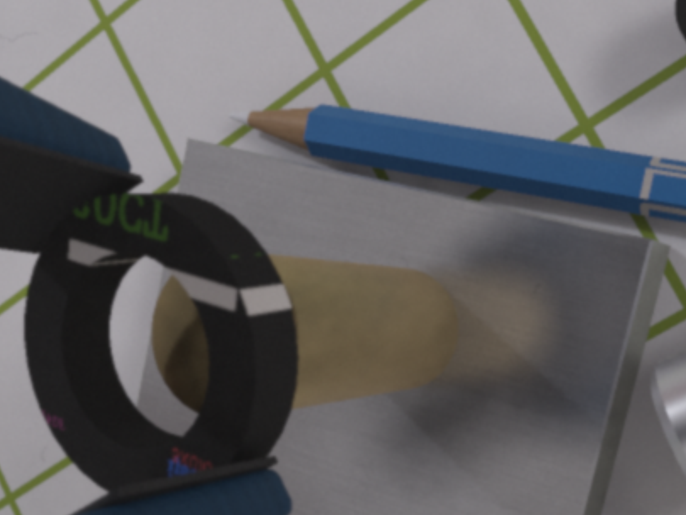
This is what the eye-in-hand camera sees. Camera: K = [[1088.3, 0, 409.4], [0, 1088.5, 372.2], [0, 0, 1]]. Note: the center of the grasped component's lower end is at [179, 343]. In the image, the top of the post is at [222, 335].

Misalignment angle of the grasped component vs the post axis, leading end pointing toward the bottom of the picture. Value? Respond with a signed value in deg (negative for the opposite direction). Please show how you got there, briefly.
Leading end at [179, 343]
10 mm back along its center line: [120, 354]
If it were straight, that would be at [130, 346]
The difference has a component of 8.4 px toward the bottom of the picture
At about 8.52 px/mm, that's 8.4 / 8.52 = 1.0 mm
Its rear end leans asin(1.0 / 10) = 6° that way, so its leading end points toward the top of the picture
So: -6
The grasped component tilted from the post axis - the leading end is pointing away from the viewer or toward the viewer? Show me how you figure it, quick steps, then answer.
Leading end at [179, 343]
10 mm back along its center line: [120, 354]
If it were straight, that would be at [130, 346]
The difference has a component of 11.3 px away from the viewer
At about 7.08 px/mm, that's 11.3 / 7.08 = 1.6 mm
Its rear end leans asin(1.6 / 10) = 9° that way, so its leading end points toward the viewer
So: toward
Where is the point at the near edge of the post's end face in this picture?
[298, 332]
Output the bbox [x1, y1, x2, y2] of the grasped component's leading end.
[73, 193, 299, 488]
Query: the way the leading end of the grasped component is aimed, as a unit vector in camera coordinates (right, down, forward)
[0.51, -0.15, 0.85]
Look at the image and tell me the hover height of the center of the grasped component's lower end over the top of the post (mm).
11.2 mm
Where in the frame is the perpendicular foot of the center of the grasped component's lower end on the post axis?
[175, 336]
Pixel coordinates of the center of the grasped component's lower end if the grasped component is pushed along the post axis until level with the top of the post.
[225, 341]
